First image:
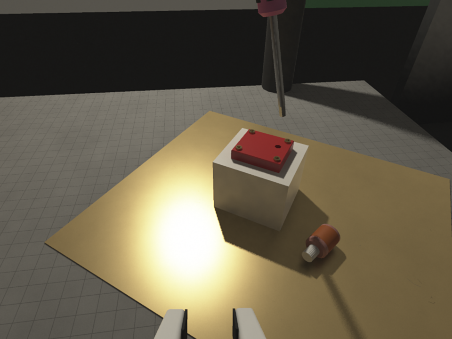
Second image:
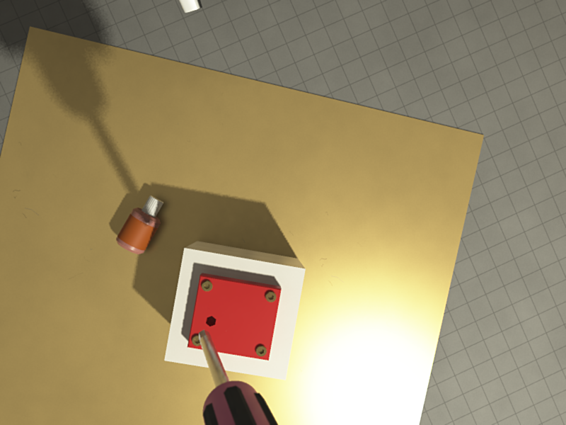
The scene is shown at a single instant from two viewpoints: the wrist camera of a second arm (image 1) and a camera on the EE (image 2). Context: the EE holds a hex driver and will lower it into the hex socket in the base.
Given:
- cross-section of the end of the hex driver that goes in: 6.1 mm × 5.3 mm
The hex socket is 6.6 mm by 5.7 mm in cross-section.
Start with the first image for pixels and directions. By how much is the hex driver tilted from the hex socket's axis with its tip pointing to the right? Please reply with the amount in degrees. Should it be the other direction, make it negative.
+13
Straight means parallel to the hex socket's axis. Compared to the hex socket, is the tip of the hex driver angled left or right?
Right.
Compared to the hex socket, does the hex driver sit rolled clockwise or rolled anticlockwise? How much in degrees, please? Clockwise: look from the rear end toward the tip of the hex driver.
anticlockwise, 10 degrees
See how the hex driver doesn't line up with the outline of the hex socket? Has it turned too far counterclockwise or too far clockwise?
counterclockwise
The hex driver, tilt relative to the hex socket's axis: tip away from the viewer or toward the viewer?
toward
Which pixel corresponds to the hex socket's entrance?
(277, 146)
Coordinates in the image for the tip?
(282, 116)
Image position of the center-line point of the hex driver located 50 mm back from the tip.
(277, 58)
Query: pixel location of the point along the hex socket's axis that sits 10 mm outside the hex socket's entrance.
(279, 138)
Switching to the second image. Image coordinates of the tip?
(203, 334)
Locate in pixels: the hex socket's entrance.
(210, 321)
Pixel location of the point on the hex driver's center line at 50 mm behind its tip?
(217, 371)
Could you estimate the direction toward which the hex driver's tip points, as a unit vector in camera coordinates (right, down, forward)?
[-0.27, -0.07, 0.96]
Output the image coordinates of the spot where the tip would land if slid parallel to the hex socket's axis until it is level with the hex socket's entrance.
(210, 319)
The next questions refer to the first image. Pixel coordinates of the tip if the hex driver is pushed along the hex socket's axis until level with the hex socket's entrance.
(278, 147)
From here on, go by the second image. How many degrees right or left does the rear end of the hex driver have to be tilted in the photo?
13° left.
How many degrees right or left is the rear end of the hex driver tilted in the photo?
13° right.
